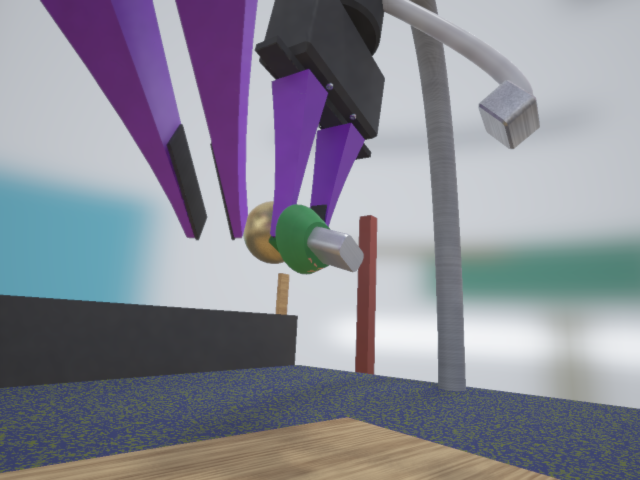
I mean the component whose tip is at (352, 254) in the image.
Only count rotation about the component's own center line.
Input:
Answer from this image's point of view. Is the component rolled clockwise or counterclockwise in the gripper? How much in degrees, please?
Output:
clockwise, 12 deg
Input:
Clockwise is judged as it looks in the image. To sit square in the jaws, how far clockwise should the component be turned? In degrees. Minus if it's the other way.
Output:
-12
